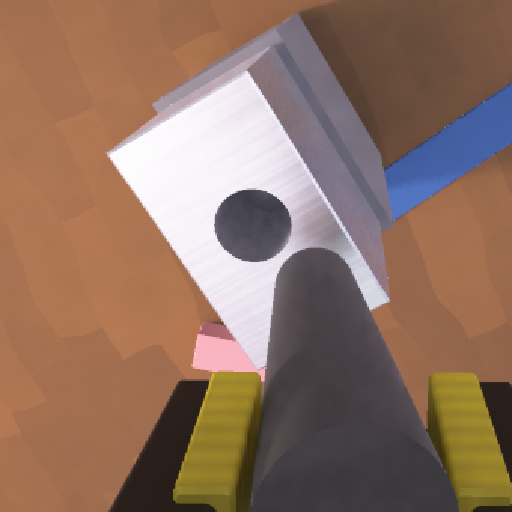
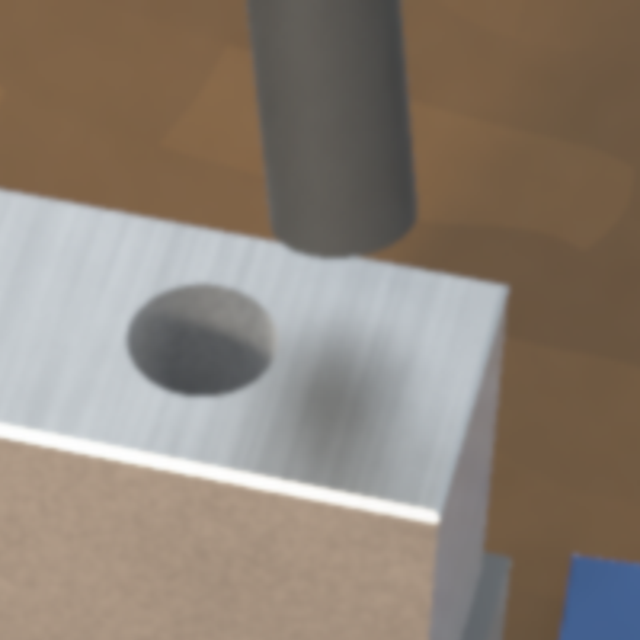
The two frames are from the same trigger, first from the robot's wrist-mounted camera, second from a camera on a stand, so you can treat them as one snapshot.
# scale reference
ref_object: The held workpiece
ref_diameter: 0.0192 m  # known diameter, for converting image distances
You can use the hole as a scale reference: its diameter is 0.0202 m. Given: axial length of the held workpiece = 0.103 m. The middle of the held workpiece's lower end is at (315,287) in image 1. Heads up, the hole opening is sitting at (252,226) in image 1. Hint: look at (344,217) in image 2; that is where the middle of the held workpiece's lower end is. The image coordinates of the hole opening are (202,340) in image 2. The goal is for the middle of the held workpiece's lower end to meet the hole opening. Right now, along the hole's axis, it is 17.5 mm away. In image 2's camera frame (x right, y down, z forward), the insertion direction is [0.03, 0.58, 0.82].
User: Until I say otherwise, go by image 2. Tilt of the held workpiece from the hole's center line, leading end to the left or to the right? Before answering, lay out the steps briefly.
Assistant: Leading end at (344,217)
30 mm back along its center line: (324,15)
If it were straight, that would be at (352,48)
The difference has a component of 28.3 px to the left
At about 8.05 px/mm, that's 28.3 / 8.05 = 3.5 mm
Its rear end leans asin(3.5 / 30) = 7° that way, so its leading end points to the right
=> right
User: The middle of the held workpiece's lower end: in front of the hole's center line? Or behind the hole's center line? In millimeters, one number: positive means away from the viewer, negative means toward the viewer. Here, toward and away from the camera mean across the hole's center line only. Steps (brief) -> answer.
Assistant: Image 2: leading end at (344,217), hole at (202,340)
Image 1: leading end at (315,287), hole at (252,226)
Let g be the gap along the axis, d the offset away from image 2's camera, and s the offset to the right in image 2
s ≈ 18.0 mm
In image 2 it looks 16.0 mm out along the axis: 0.67 g + 0.74 d - 0.02 s = 16.0
In image 1 it looks 8.8 mm out along the axis: 0.38 g - 0.83 d + 0.41 s = 8.8
Solving: g = 17.5 mm, d = 6.3 mm
=> 6.3
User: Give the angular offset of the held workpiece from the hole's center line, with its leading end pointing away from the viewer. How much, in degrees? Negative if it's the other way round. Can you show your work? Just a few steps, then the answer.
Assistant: Leading end at (344,217)
30 mm back along its center line: (324,15)
If it were straight, that would be at (352,48)
The difference has a component of 37.5 px away from the viewer
At about 5.67 px/mm, that's 37.5 / 5.67 = 6.6 mm
Its rear end leans asin(6.6 / 30) = 13° that way, so its leading end points toward the viewer
=> -13
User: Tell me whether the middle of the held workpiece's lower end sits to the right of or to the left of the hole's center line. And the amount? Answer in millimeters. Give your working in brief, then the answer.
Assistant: Leading end at (344,217), hole at (202,340)
Gap along the axis ≈ 17.5 mm
Pushed straight in, it lands at (339,308)
Its miss has a component of 136.1 px to the right
Scale that way ≈ 7.56 px/mm
Offset = 136.1 / 7.56 = 18.0 mm
=> right, 18.0 mm
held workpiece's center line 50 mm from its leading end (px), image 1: (325,351)
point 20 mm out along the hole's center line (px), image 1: (241,256)
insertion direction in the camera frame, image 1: [0.00, -0.25, 0.97]
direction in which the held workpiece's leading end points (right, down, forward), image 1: [-0.08, -0.01, 1.00]
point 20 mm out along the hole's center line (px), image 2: (203,235)
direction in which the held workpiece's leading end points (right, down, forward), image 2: [0.13, 0.74, 0.66]
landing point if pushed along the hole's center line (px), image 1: (318,258)
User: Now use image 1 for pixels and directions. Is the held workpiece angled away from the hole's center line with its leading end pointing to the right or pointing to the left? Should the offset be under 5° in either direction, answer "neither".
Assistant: neither
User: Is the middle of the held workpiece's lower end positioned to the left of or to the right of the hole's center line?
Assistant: right
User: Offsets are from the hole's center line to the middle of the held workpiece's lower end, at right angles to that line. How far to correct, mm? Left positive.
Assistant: 18.4 mm
